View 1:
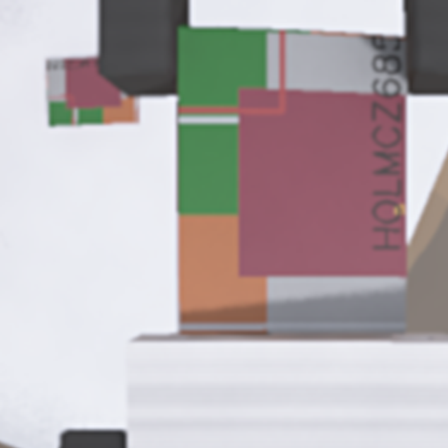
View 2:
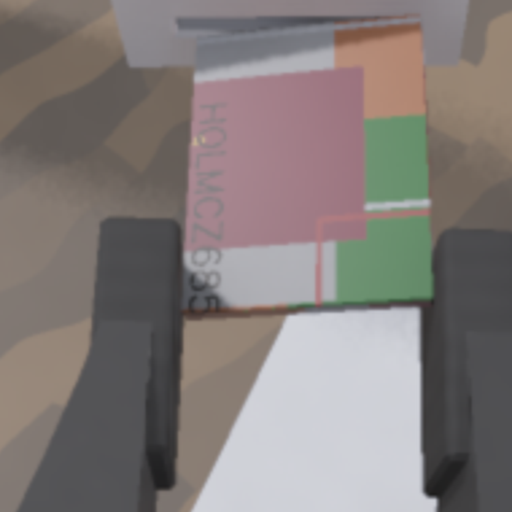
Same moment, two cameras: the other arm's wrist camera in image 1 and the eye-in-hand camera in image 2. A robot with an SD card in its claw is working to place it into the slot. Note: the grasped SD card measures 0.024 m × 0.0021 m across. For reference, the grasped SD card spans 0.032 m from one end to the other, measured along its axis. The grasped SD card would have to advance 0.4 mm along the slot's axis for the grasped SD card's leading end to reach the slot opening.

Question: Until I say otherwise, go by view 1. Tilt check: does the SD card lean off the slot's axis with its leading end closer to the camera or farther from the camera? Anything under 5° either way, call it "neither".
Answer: neither

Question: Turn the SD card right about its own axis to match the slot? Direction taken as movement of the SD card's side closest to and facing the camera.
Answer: No

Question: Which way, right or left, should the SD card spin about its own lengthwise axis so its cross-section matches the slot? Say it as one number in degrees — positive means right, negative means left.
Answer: -10

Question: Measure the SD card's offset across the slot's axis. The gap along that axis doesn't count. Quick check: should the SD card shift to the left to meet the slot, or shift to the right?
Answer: It should shift to the right.

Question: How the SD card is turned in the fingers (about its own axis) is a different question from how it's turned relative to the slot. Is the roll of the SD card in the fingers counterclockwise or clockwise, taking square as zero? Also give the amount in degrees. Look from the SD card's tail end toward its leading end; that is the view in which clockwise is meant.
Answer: Counterclockwise, 14°

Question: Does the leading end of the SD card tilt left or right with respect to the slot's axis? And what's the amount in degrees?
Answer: 0°
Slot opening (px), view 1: (310, 337)
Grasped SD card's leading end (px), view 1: (292, 333)
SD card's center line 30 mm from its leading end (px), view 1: (293, 49)
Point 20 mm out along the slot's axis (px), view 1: (311, 146)
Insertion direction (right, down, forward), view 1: [0.00, 0.98, 0.20]
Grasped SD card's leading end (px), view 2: (308, 29)
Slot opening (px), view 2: (291, 26)
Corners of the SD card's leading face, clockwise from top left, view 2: (196, 35), (420, 12), (422, 24), (201, 46)
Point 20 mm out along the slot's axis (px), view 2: (288, 193)
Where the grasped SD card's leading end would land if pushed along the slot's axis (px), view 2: (308, 26)
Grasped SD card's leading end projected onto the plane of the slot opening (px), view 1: (292, 337)
